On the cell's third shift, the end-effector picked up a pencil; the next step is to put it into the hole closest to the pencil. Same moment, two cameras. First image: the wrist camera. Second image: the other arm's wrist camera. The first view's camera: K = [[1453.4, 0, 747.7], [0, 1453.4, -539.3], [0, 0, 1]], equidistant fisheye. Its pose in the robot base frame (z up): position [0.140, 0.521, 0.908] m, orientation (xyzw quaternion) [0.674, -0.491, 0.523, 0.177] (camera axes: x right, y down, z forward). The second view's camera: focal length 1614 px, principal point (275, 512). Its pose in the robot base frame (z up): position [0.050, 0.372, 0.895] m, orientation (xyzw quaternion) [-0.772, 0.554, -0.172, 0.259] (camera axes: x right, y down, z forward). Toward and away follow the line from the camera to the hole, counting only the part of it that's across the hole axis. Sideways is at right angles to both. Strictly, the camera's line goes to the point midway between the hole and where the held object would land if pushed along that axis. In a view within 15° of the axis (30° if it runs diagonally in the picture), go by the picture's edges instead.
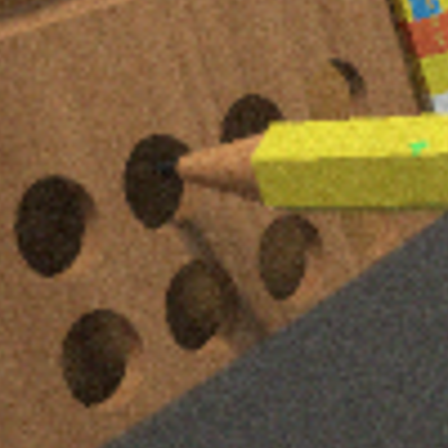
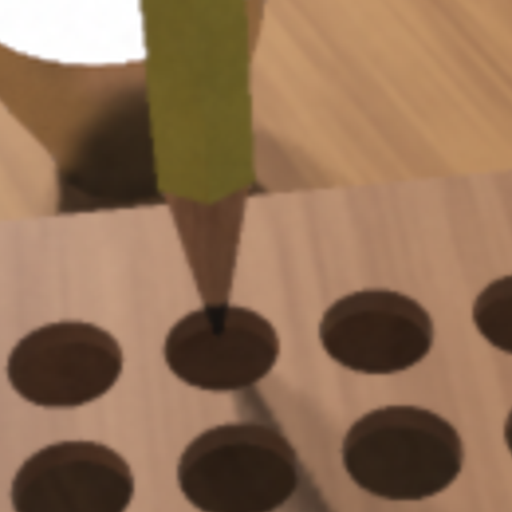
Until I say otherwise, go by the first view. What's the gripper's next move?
Shift the pencil 1.6 mm down in the image and 0.8 mm away from the camera. Then push it straight in.
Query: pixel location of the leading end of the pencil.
(158, 168)
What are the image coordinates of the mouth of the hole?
(163, 183)
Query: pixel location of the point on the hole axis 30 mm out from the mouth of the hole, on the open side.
(361, 192)
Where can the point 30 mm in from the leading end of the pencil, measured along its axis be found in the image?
(352, 167)
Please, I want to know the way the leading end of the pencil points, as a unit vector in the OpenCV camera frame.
[-0.87, 0.31, 0.39]
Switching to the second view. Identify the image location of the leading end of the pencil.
(218, 332)
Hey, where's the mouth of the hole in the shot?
(221, 347)
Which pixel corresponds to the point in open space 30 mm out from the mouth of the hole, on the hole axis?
(203, 102)
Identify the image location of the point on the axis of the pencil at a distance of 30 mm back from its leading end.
(197, 79)
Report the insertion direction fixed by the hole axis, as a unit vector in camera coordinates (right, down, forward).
[0.02, 0.59, 0.81]
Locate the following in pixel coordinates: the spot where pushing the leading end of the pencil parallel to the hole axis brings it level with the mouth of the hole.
(218, 333)
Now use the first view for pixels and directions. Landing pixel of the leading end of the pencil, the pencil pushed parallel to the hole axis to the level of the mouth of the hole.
(157, 168)
